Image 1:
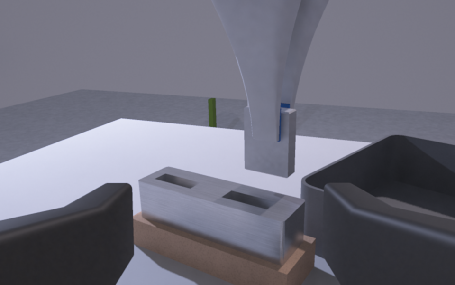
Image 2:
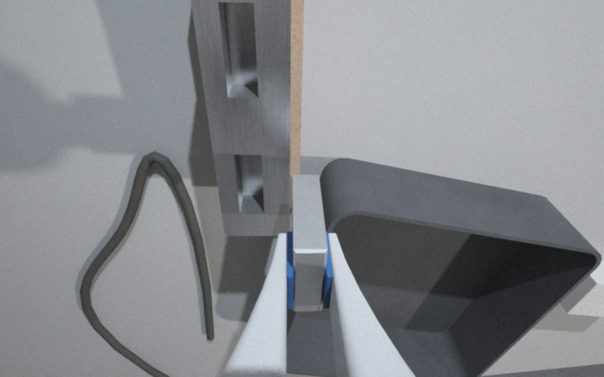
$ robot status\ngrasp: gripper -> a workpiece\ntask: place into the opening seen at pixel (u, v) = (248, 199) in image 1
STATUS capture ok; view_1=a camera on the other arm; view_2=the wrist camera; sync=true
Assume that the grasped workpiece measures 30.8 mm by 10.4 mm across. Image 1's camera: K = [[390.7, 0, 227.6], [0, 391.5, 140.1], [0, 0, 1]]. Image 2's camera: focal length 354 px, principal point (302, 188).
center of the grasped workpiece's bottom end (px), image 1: (269, 171)
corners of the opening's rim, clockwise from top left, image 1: (221, 197), (231, 190), (275, 201), (267, 209)
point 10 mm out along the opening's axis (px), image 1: (248, 184)
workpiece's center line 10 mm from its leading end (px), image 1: (269, 156)
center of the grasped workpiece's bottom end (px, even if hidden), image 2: (304, 204)
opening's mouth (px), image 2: (250, 185)
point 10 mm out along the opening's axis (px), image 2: (248, 199)
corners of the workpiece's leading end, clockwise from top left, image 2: (294, 175), (316, 175), (313, 229), (293, 229)
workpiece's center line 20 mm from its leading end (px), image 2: (306, 237)
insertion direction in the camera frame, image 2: [-0.03, -0.59, 0.81]
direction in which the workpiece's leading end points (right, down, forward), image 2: [-0.03, -0.59, 0.81]
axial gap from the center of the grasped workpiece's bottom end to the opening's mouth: 10.4 mm
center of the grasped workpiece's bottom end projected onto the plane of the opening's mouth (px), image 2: (303, 189)
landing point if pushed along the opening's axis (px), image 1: (269, 186)

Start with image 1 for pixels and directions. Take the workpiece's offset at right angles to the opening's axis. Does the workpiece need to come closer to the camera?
Yes.

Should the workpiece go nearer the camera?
Yes

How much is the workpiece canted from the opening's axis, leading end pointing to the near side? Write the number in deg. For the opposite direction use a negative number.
0
